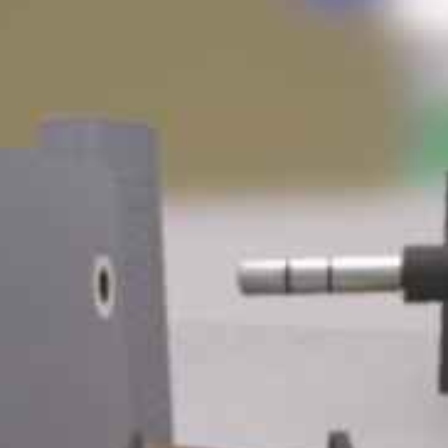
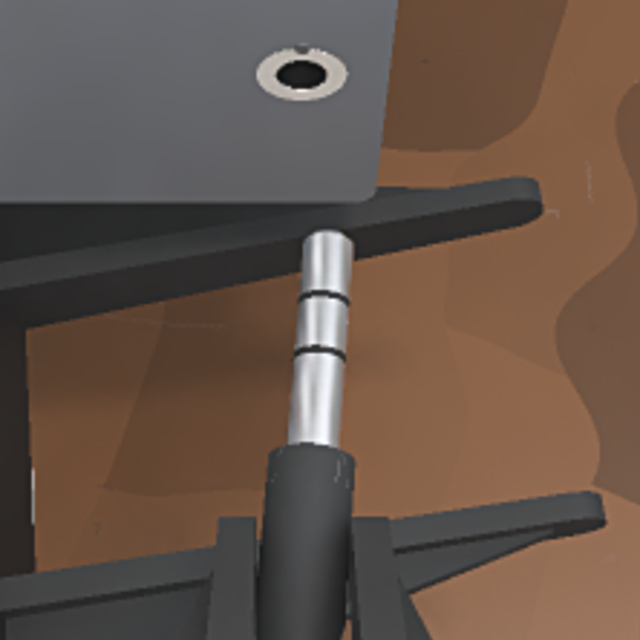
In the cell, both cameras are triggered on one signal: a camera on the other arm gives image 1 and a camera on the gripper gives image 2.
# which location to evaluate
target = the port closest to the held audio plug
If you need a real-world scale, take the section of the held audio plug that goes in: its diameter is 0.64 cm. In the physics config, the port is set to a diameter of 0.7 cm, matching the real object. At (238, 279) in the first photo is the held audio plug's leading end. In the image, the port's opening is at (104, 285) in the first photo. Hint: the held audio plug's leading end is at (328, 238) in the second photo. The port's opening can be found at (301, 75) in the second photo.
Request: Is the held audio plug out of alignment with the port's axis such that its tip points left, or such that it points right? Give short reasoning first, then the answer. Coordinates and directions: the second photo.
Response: Tip at (328, 238)
30 mm back along its center line: (311, 459)
If it were straight, that would be at (332, 461)
The difference has a component of 20.4 px left
At about 8.46 px/mm, that's 20.4 / 8.46 = 2.4 mm
Its tail end leans asin(2.4 / 30) = 5° that way, so its tip points right
Final answer: Right
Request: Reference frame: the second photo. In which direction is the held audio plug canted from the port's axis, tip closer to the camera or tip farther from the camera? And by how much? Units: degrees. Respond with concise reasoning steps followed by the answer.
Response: Tip at (328, 238)
30 mm back along its center line: (311, 459)
If it were straight, that would be at (332, 461)
The difference has a component of 1.6 px closer to the camera
At about 2.76 px/mm, that's 1.6 / 2.76 = 0.6 mm
Its tail end leans asin(0.6 / 30) = 1° that way, so its tip points farther from the camera
Final answer: Farther, 1 degree
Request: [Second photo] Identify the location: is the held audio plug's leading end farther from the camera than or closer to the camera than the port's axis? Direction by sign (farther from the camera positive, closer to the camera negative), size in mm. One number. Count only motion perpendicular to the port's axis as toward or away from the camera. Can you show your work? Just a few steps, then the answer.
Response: The second photo: tip at (328, 238), port at (301, 75)
The first photo: tip at (238, 279), port at (104, 285)
Let g be the gap along the axis, d the offset away from the second photo's camera, and s the offset to the right in the second photo
s ≈ 3.3 mm
In the second photo it looks 20.6 mm out along the axis: 0.83 g + 0.56 d - 0.01 s = 20.6
In the first photo it looks -0.6 mm across the axis (down is positive): 0.99 d - 0.15 s = -0.6
Solving: g = 24.9 mm, d = -0.1 mm
Final answer: -0.1
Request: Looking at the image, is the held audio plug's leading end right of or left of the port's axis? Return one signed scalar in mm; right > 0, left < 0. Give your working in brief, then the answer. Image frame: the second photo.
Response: Tip at (328, 238), port at (301, 75)
Gap along the axis ≈ 25.0 mm
Pushed straight in, it lands at (326, 74)
Its miss has a component of 24.7 px right
Scale that way ≈ 7.45 px/mm
Offset = 24.7 / 7.45 = 3.3 mm
Final answer: 3.3
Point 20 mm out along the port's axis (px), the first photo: (209, 283)
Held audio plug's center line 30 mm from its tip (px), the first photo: (404, 274)
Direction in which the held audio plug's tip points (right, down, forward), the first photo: [-0.98, 0.01, 0.19]
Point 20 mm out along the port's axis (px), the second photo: (302, 204)
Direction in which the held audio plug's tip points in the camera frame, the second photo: [0.08, -0.90, 0.43]
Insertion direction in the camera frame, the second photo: [0.00, -0.91, 0.42]
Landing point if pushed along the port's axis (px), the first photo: (109, 282)
